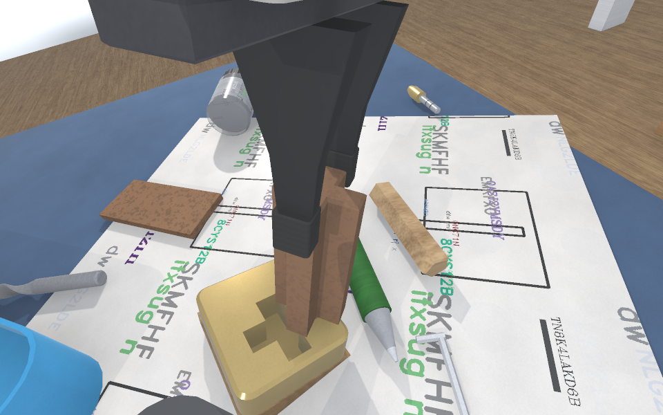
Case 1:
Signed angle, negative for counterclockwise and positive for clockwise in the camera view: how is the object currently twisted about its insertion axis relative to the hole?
-36°
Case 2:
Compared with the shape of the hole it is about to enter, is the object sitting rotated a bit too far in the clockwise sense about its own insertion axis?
No
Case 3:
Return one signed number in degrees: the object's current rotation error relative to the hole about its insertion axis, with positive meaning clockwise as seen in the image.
-36
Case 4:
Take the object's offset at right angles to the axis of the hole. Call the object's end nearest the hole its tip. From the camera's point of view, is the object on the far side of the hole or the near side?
The far side
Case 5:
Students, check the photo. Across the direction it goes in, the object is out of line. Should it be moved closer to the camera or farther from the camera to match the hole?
Closer
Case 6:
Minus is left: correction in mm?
-14.0 mm
